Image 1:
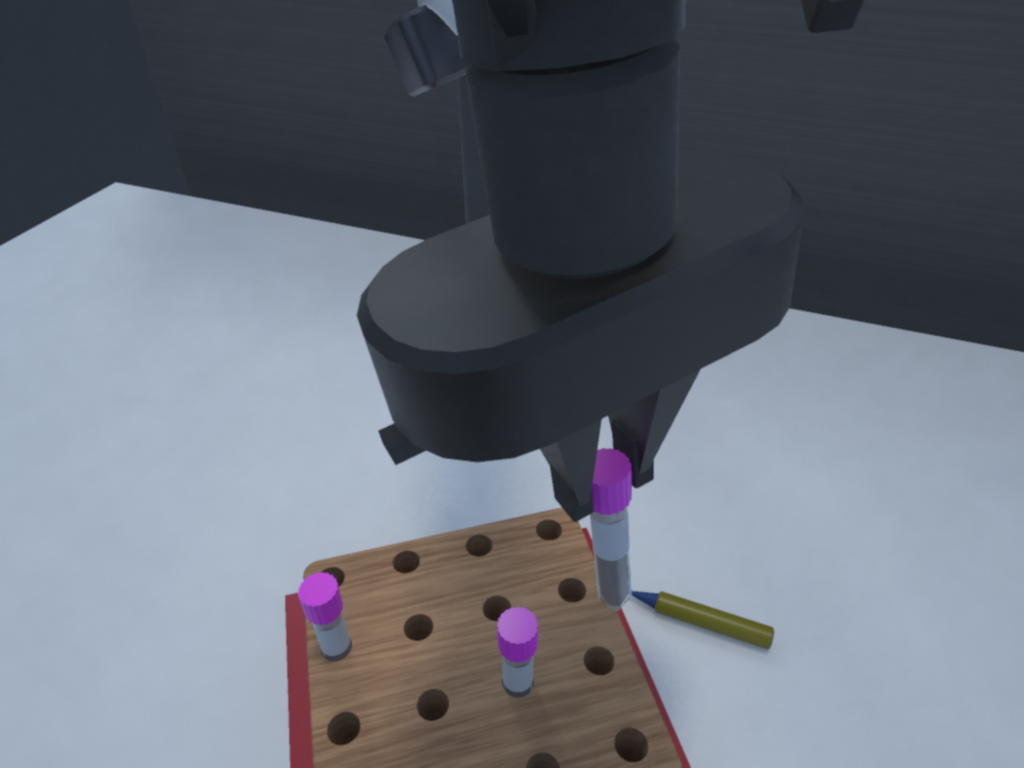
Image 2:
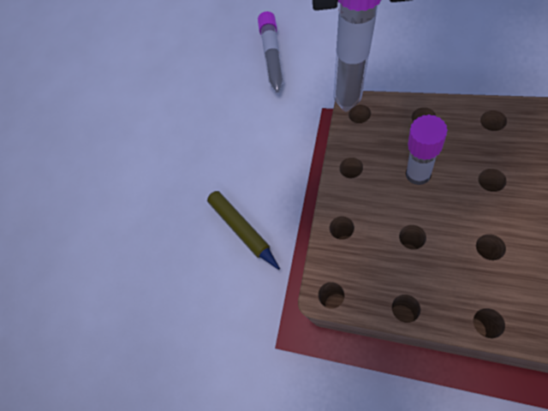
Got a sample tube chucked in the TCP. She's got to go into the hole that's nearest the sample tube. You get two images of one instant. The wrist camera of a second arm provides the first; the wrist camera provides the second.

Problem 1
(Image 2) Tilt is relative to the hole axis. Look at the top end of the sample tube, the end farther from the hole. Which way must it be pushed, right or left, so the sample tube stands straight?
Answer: Left
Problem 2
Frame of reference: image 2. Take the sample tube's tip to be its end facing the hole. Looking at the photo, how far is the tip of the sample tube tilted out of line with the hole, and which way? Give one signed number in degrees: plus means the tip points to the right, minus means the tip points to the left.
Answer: -7°
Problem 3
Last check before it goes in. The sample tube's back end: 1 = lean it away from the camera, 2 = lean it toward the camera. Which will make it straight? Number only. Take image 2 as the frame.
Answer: 1
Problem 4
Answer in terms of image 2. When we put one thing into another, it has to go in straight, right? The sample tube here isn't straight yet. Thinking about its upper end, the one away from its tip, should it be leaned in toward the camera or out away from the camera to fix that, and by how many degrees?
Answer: Out away from the camera, 3 degrees.
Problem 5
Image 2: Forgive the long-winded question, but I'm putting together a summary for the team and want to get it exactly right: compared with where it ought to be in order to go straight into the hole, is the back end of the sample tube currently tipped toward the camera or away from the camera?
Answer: Toward
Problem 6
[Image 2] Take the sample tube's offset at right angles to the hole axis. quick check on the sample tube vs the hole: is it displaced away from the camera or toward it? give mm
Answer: away from the camera, 6 mm
